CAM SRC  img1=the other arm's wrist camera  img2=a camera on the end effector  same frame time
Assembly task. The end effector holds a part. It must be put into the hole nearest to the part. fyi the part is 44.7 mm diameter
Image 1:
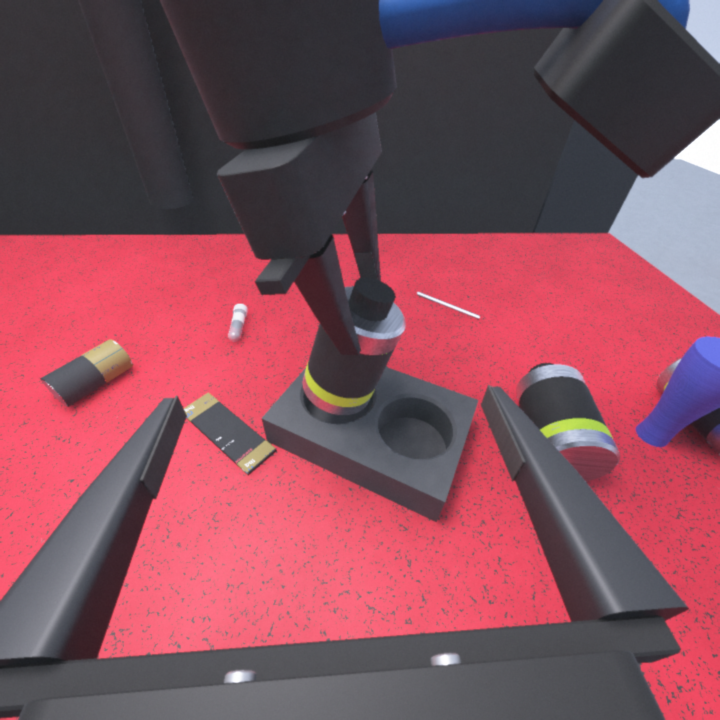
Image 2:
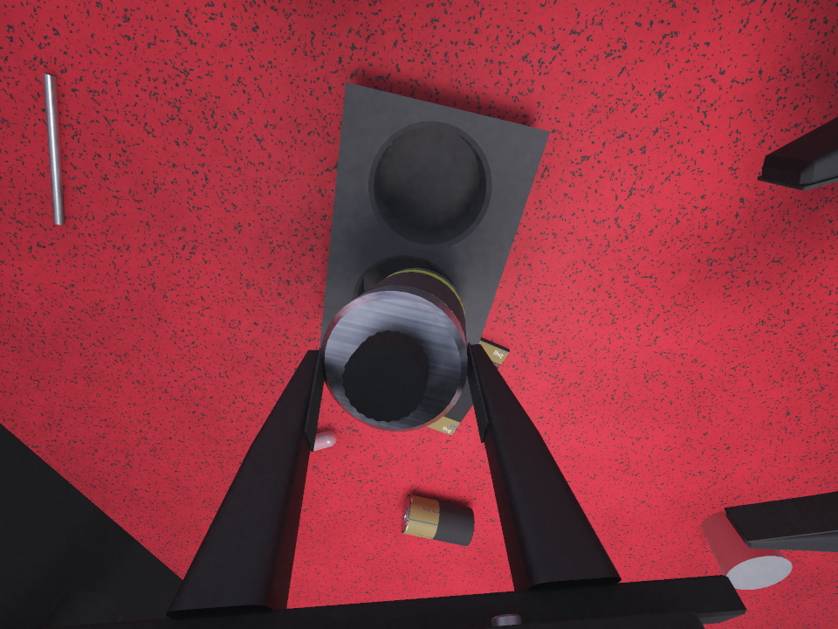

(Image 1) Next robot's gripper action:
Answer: Tilt the part's back end 15.5 deg left, pivoting on its leading end. Move the part 1.6 mm right and 5.5 mm farther from the camera. Then guide it straight in.
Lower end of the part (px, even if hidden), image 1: [336, 389]
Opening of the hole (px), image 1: [338, 393]
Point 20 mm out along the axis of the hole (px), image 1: [338, 372]
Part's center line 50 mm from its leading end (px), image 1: [359, 330]
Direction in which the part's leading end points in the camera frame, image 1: [-0.30, 0.71, 0.64]
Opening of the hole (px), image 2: [405, 306]
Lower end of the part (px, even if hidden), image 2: [416, 315]
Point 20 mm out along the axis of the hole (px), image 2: [402, 326]
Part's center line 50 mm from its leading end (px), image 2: [399, 349]
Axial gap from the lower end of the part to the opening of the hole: 10.0 mm
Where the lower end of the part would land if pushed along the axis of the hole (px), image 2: [416, 305]
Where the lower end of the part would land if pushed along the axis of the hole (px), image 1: [336, 399]
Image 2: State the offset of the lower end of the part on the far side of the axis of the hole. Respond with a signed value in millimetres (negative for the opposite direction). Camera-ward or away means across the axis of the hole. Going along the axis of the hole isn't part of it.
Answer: -0.6
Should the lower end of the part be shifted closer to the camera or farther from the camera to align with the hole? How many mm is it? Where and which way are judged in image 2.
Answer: Farther, 0.6 mm
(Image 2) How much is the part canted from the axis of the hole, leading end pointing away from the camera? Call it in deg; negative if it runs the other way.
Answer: 14.2
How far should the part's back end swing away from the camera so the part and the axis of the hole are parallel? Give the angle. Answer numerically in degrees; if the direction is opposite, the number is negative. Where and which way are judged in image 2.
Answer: 14.2
